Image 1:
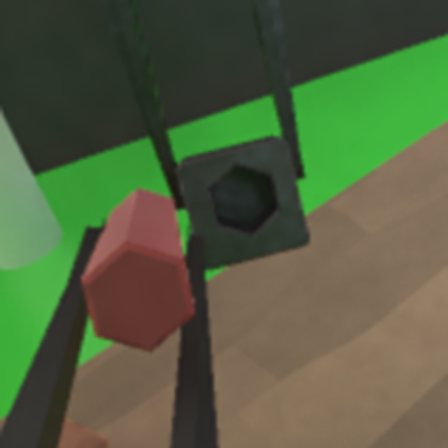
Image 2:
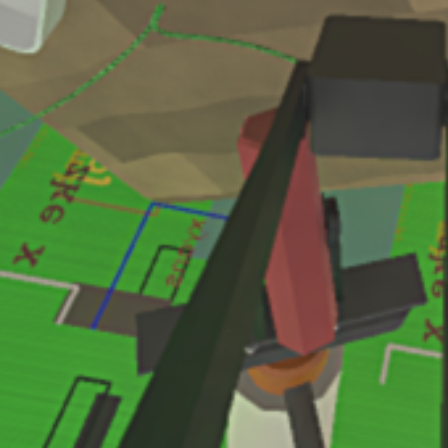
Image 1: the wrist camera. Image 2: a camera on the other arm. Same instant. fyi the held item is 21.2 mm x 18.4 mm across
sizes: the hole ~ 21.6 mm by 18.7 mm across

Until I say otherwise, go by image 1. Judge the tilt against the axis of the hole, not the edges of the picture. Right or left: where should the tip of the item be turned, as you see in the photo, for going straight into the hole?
right

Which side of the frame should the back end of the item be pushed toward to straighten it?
Left

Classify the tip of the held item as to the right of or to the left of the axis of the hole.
left

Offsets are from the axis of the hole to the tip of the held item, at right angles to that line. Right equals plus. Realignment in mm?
29 mm

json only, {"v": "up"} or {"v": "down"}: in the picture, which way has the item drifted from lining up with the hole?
{"v": "down"}

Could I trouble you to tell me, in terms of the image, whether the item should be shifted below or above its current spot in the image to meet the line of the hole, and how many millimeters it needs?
Above, 6 mm
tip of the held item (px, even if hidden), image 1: (146, 221)
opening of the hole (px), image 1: (244, 200)
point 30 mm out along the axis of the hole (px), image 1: (250, 214)
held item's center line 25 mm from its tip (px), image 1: (144, 236)
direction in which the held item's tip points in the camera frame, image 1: [-0.12, -0.14, 0.98]
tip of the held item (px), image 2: (273, 125)
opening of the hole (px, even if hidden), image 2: (382, 125)
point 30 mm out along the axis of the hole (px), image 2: (381, 205)
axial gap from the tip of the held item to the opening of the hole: 1 mm
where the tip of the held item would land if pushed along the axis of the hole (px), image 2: (273, 123)
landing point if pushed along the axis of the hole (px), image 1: (146, 221)
